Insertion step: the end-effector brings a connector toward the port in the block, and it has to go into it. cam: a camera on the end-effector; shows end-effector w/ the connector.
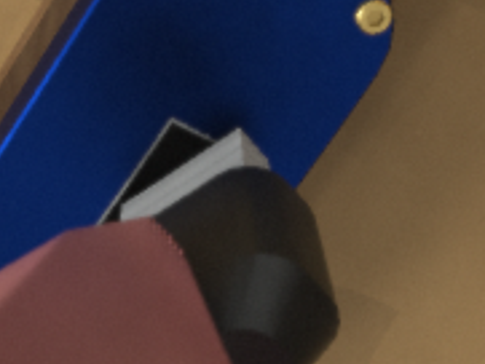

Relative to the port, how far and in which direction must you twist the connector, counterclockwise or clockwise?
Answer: Twist it 21° counterclockwise.
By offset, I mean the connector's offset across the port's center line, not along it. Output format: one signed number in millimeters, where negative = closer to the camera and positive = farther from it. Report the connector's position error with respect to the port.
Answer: -2.2
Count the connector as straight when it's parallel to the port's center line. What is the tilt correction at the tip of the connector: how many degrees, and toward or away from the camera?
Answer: 2° toward the camera
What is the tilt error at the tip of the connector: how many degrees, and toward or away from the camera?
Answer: 2° away from the camera
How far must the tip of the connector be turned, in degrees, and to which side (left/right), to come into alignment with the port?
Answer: 3 degrees, left
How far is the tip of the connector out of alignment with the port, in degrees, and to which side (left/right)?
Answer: 3 degrees, right
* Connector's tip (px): (204, 193)
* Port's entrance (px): (169, 194)
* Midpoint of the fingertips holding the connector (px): (196, 304)
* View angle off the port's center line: 31°
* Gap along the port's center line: 4.5 mm
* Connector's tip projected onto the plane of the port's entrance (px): (201, 176)
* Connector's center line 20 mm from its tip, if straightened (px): (217, 284)
